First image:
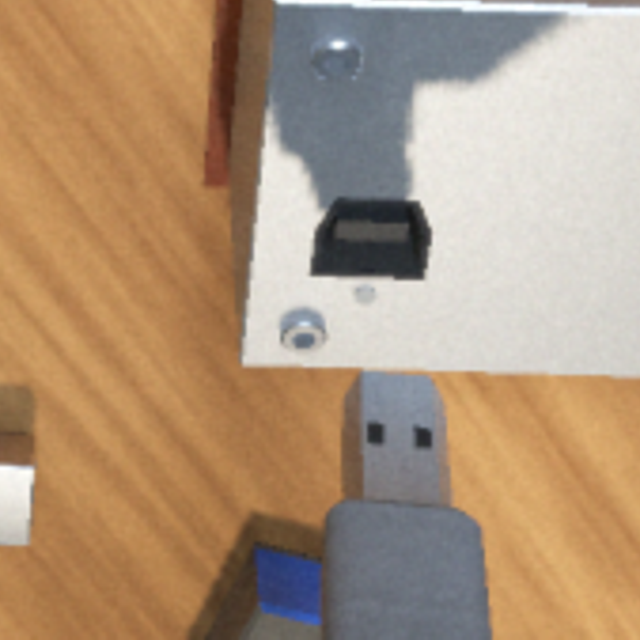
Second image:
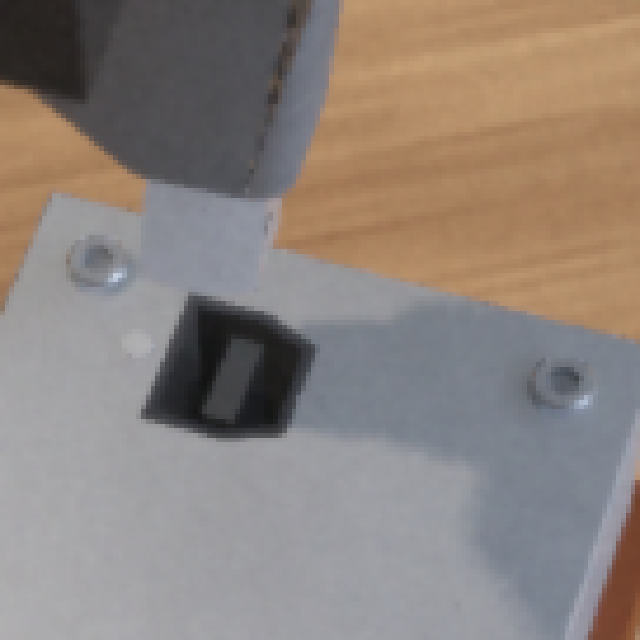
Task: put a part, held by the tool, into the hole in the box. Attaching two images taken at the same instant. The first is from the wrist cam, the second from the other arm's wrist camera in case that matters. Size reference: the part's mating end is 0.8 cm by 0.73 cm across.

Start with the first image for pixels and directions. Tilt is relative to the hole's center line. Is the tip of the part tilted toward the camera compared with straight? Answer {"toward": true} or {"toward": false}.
{"toward": false}
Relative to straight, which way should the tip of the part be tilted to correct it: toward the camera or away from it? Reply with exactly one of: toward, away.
toward
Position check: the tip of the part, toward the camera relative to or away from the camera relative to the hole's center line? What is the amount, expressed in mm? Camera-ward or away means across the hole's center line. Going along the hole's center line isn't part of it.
Away, 1.3 mm
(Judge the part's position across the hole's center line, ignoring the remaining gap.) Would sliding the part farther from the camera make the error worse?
Yes
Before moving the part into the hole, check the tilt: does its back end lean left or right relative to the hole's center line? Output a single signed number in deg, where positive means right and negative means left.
-5.2
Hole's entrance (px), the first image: [372, 239]
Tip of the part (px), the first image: [393, 404]
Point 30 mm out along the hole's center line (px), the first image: [425, 594]
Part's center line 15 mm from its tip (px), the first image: [401, 591]
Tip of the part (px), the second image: [210, 247]
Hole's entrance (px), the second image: [232, 373]
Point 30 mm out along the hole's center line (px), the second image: [227, 106]
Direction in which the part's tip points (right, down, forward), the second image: [0.02, 0.51, 0.86]
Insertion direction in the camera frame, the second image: [0.11, 0.44, 0.89]
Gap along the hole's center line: 14.6 mm
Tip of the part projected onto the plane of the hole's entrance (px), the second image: [214, 367]
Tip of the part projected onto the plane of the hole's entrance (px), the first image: [370, 249]
